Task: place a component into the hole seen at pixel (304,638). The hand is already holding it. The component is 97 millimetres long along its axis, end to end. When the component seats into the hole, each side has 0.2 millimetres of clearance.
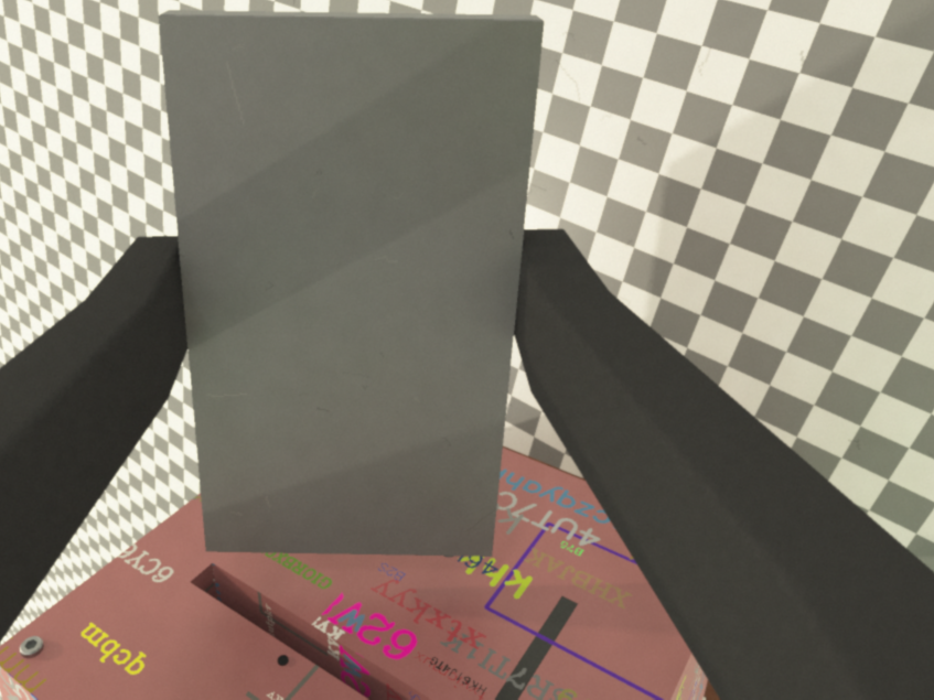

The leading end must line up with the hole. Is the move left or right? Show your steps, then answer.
Leading end at (349, 544), hole at (304, 638)
Gap along the axis ≈ 9.8 mm
Pushed straight in, it lands at (350, 581)
Its miss has a component of 49.9 px right
Scale that way ≈ 5.31 px/mm
Offset = 49.9 / 5.31 = 9.4 mm
So: left
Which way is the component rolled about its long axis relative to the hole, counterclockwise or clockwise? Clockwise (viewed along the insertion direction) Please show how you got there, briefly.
Across its leading end, its midline runs from (208, 542) to (490, 546)
Matched to the hole, that would run from (247, 489) to (472, 610)
So it's rolled about 36° counterclockwise
So: counterclockwise
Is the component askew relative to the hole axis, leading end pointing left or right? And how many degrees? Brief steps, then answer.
Leading end at (349, 544)
50 mm back along its center line: (350, 309)
If it were straight, that would be at (338, 315)
The difference has a component of 12.4 px right
At about 6.09 px/mm, that's 12.4 / 6.09 = 2.0 mm
Its back end leans asin(2.0 / 50) = 2° that way, so its leading end points left
So: left, 2°
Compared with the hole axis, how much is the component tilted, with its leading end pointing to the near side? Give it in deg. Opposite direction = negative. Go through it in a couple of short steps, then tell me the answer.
Leading end at (349, 544)
50 mm back along its center line: (350, 309)
If it were straight, that would be at (338, 315)
The difference has a component of 6.1 px to the far side
At about 3.0 px/mm, that's 6.1 / 3.0 = 2.0 mm
Its back end leans asin(2.0 / 50) = 2° that way, so its leading end points to the near side
So: 2
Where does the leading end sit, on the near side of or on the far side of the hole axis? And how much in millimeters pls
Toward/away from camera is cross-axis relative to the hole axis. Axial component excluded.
far side, 12.2 mm
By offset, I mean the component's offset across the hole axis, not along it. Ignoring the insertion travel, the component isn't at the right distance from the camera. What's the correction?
Bring it closer to the camera.
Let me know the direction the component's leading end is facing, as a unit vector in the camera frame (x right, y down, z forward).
[-0.01, 0.91, 0.41]
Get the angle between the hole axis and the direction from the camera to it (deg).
40°
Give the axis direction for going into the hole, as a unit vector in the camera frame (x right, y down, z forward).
[0.02, 0.89, 0.45]
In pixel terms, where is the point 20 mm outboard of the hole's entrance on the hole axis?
(297, 557)
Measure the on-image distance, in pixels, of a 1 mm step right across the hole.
5.5
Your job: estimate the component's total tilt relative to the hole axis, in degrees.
3°
